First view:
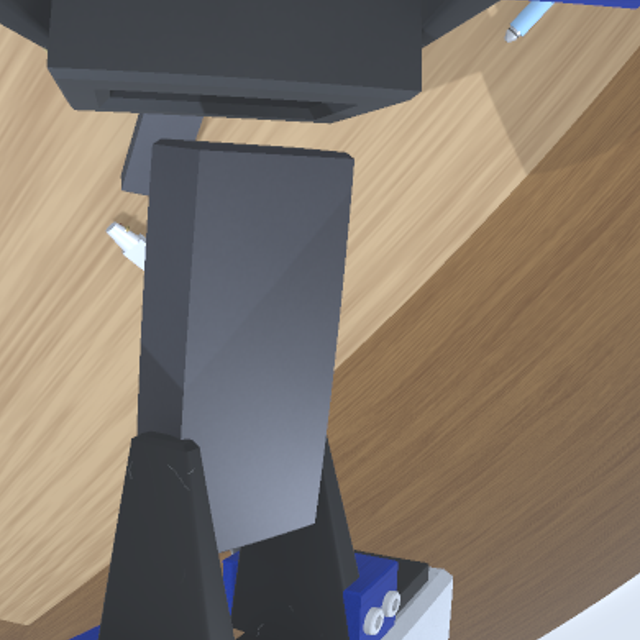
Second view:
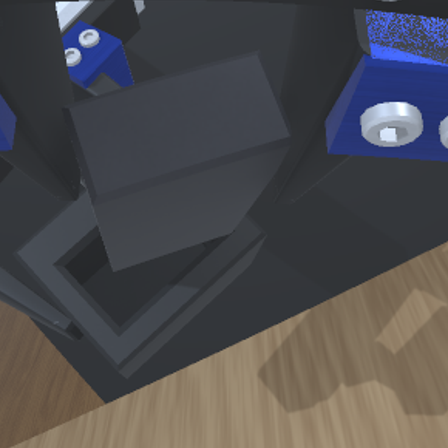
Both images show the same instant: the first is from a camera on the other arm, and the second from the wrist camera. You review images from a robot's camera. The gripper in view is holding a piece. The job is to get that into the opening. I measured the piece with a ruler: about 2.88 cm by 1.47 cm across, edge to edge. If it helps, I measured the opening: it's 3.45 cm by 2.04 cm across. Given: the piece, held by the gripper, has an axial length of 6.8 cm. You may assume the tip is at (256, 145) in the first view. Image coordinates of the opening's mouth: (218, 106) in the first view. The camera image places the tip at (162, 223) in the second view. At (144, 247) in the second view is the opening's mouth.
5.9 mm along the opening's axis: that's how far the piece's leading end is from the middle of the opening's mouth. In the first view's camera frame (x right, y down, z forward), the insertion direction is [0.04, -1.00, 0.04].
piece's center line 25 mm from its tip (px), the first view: (243, 300)
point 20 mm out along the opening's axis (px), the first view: (213, 234)
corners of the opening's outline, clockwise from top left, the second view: (62, 264), (167, 172), (225, 230), (119, 326)
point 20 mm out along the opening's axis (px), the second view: (140, 223)
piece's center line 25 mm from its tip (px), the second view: (166, 197)
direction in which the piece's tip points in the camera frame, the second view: [-0.07, 0.07, 1.00]
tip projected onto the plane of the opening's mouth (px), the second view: (162, 230)
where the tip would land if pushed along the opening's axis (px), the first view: (257, 108)
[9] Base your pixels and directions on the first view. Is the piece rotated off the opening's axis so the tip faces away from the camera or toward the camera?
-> toward
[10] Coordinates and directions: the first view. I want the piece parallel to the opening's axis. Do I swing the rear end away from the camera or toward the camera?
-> toward
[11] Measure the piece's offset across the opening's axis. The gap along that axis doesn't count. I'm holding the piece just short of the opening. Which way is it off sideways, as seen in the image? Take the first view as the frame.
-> Right.
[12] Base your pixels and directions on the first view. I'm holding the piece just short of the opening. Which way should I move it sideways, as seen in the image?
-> Left.
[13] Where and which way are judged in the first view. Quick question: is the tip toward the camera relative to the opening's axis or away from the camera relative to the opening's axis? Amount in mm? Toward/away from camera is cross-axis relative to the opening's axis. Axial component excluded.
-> 1.0 mm away
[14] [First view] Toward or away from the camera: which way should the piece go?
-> Toward the camera
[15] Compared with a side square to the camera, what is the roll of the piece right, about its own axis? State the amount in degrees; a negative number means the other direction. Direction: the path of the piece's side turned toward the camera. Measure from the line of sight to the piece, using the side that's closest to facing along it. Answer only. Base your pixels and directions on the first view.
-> 35
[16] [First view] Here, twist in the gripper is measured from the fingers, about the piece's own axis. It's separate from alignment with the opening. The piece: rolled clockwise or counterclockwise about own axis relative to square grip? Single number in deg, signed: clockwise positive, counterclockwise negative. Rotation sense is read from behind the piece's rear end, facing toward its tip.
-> -20
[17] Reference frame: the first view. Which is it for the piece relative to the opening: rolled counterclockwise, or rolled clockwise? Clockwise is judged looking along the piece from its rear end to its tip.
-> clockwise
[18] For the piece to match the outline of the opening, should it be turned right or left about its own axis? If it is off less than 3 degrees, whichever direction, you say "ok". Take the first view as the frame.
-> left
